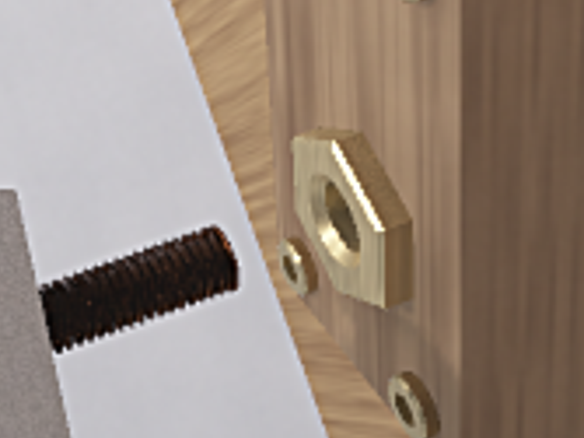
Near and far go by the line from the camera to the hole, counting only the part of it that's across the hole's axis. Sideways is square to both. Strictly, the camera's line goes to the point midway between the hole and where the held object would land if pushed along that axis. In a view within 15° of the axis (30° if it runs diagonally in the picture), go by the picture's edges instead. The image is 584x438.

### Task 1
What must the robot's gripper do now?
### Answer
It's lined up and straight, so slide it straight in.
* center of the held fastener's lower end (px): (225, 256)
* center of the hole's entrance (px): (333, 220)
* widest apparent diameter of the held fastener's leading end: 70 px
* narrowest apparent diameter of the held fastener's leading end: 20 px
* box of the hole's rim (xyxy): [314, 184, 353, 256]
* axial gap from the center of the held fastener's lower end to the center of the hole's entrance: 11.0 mm
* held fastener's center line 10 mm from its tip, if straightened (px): (122, 292)
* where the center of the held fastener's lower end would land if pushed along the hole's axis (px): (333, 219)
